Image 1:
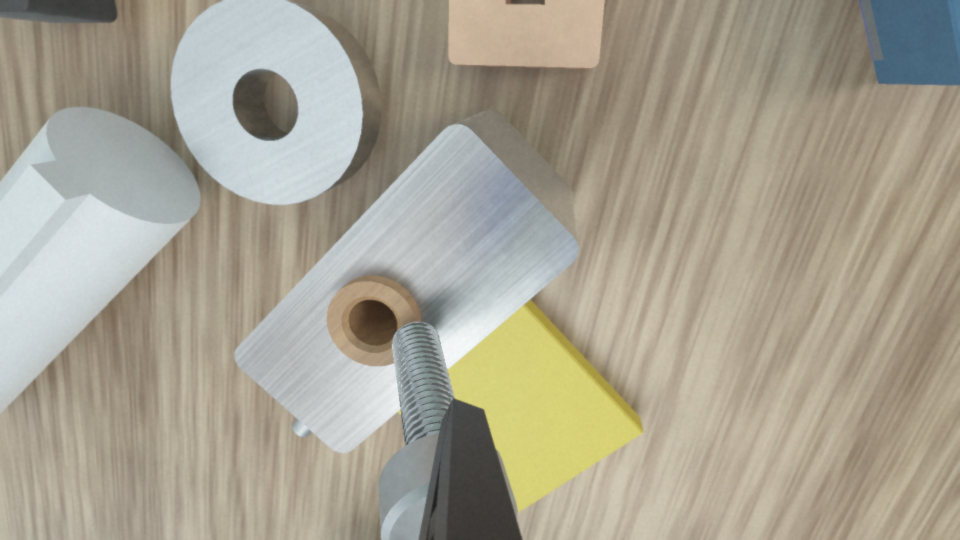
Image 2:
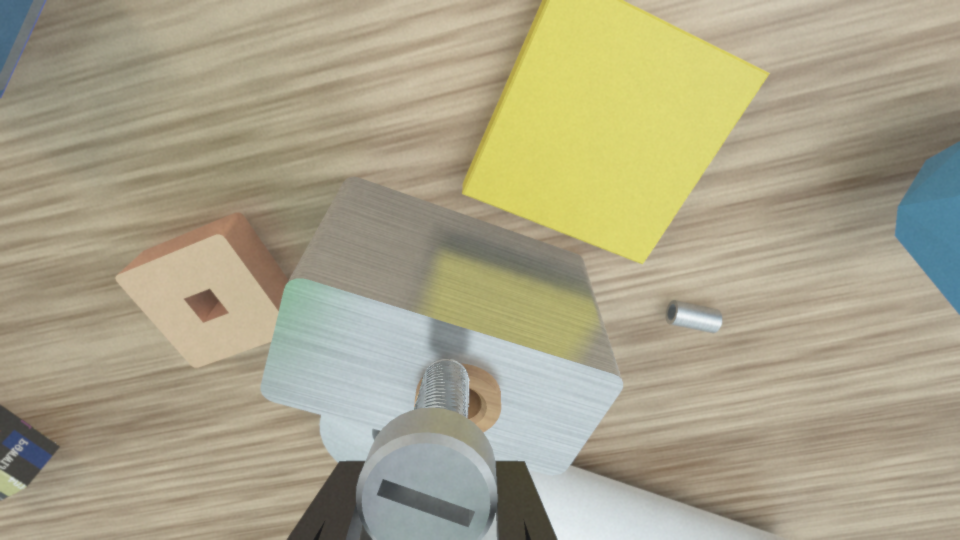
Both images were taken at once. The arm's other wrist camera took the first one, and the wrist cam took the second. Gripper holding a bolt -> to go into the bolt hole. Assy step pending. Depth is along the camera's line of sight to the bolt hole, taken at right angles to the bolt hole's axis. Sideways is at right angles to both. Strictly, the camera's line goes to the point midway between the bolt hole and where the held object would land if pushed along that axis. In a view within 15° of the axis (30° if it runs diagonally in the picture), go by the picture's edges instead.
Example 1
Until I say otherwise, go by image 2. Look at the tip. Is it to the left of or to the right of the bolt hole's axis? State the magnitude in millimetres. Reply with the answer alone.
2.9 mm left
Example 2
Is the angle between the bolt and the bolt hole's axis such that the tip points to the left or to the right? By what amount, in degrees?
1° right
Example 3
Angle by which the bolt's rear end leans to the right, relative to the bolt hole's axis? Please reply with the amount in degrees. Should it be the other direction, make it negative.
-1
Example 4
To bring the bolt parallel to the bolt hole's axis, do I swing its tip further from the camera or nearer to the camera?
Nearer
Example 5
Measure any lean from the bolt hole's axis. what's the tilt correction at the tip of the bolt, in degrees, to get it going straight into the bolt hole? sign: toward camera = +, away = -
+22°
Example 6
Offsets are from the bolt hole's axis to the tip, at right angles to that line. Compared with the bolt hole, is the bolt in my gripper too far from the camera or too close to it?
It's too close to the camera.
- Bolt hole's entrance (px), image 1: (371, 325)
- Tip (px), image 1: (415, 340)
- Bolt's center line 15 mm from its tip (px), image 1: (424, 386)
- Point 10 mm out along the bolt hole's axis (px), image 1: (354, 346)
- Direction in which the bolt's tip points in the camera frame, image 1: [-0.21, -0.46, 0.86]
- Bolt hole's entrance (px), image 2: (457, 407)
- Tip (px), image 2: (446, 379)
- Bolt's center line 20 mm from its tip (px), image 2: (439, 419)
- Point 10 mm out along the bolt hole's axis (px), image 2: (456, 442)
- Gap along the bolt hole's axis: 1.8 mm
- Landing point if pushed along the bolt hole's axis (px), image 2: (446, 373)
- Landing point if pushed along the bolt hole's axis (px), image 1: (417, 336)
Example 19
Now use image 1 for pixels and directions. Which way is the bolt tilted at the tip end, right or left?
Left
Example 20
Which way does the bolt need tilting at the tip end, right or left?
Right
